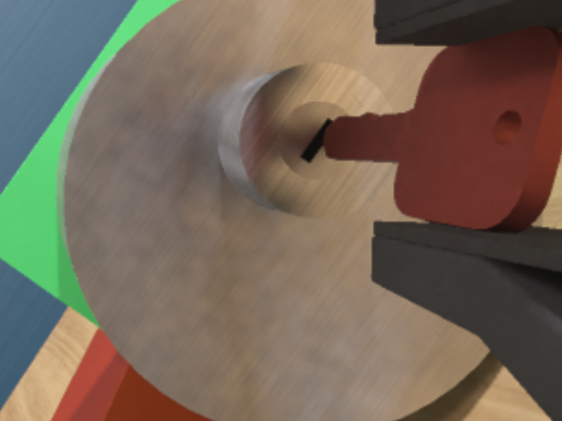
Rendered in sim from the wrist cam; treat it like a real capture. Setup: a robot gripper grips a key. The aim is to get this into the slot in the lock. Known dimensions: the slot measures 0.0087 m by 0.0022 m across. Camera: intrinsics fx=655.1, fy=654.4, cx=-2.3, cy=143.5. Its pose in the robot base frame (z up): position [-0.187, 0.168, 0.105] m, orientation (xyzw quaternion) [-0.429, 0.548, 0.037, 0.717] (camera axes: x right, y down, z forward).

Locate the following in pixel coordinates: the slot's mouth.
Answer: (318, 140)
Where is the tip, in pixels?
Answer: (329, 135)
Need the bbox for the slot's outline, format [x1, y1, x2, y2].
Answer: [299, 117, 338, 164]
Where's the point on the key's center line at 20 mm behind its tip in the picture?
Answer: (392, 134)
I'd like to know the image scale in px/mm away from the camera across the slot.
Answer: 5.7
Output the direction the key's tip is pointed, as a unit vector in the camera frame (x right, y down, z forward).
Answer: [0.04, 0.00, 1.00]
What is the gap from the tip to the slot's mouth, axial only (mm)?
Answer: 0.8
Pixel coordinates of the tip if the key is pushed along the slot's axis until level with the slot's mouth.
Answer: (327, 136)
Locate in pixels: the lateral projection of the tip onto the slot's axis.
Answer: (320, 140)
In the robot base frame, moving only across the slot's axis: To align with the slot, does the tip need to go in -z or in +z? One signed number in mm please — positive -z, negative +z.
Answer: -0.8
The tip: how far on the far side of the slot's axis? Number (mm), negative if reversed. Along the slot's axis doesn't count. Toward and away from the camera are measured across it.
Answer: 1.5
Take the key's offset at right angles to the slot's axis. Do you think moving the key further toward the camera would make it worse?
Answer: No
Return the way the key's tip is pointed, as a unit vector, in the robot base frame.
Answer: [0.77, 0.64, 0.00]
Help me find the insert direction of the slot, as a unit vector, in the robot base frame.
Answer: [0.77, 0.64, 0.00]
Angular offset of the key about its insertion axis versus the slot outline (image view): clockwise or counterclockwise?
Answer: counterclockwise
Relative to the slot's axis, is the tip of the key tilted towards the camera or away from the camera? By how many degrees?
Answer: 0°
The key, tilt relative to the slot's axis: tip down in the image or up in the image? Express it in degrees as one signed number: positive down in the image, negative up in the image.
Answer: 0
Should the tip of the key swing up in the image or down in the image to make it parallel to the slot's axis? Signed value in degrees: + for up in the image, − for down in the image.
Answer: 0
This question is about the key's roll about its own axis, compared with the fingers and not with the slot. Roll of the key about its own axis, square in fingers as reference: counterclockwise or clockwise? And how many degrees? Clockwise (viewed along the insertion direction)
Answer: 13° clockwise
